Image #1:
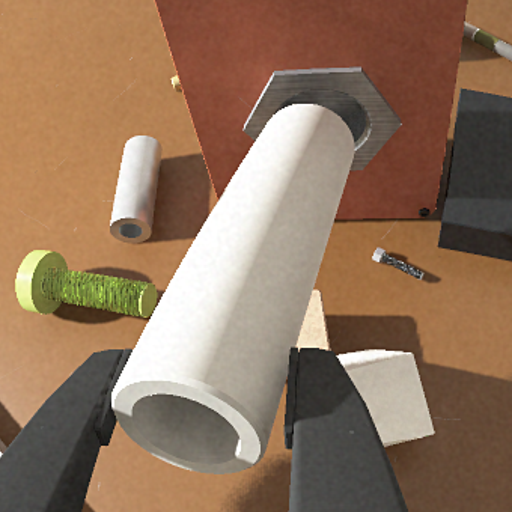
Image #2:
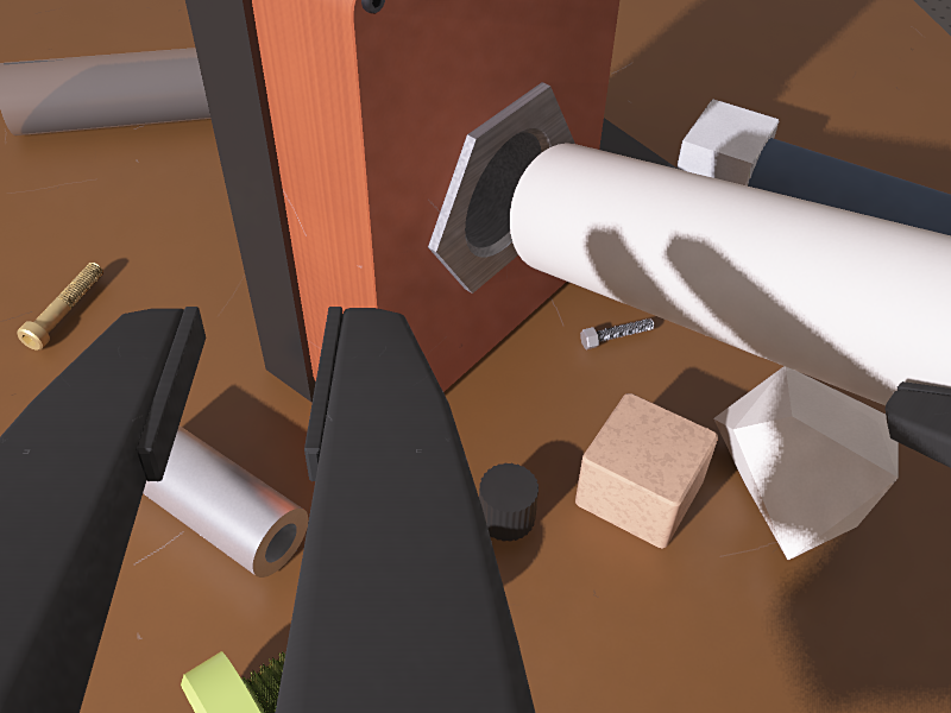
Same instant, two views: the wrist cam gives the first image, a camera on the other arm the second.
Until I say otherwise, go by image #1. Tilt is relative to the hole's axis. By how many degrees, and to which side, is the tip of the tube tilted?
11° to the right

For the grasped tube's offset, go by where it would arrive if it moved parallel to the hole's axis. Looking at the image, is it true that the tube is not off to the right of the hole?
Yes

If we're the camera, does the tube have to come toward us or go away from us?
away from us

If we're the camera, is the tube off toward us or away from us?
toward us

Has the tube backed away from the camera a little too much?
No

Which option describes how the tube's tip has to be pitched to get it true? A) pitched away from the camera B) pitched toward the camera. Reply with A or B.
B

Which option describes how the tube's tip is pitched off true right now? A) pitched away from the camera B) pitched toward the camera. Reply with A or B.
A
